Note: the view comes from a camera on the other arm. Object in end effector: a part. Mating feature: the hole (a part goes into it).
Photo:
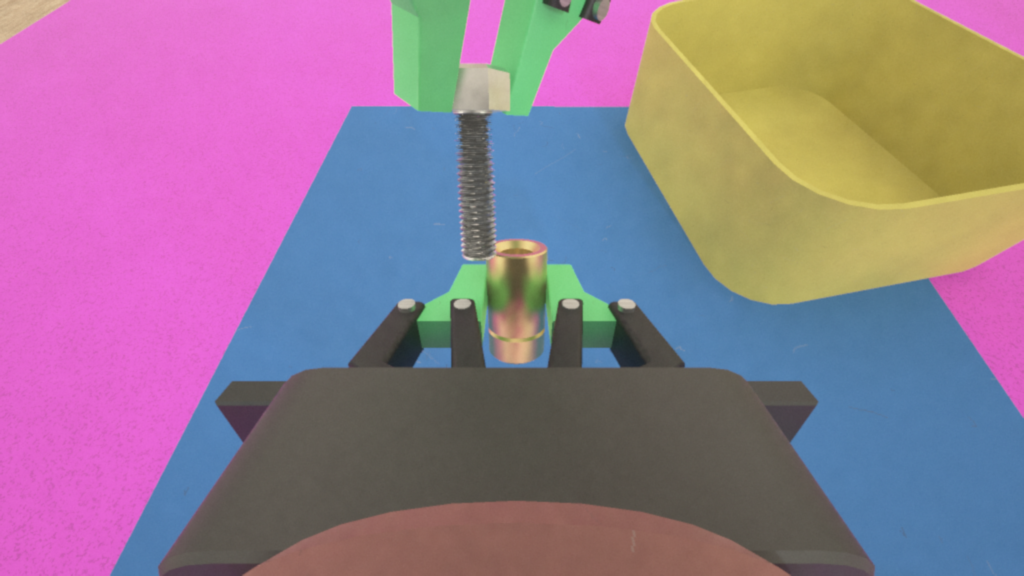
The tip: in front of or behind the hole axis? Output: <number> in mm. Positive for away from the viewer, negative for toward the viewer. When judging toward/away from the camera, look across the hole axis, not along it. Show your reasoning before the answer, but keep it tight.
Tip at (479, 255), hole at (516, 247)
Gap along the axis ≈ 0.3 mm
Pushed straight in, it lands at (479, 257)
Its miss has a component of 9.3 px toward the viewer
Scale that way ≈ 1.04 px/mm
Offset = 9.3 / 1.04 = 8.9 mm
Answer: -8.9
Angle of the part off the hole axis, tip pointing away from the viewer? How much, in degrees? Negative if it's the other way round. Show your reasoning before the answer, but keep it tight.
If it were straight, the part would be seen about 72° from end-on
It's seen about 72° from end-on
Its tail end leans 72 - 72 = 0°
Answer: 0
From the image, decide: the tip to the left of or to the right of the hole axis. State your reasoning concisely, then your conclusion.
Tip at (479, 255), hole at (516, 247)
Gap along the axis ≈ 0.3 mm
Pushed straight in, it lands at (479, 257)
Its miss has a component of 37.3 px to the left
Scale that way ≈ 3.38 px/mm
Offset = 37.3 / 3.38 = 11.0 mm
Answer: Left
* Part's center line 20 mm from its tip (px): (476, 183)
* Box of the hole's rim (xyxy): [499, 242, 533, 252]
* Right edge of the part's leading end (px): (496, 255)
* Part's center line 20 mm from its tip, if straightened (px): (476, 183)
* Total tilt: 0 degrees
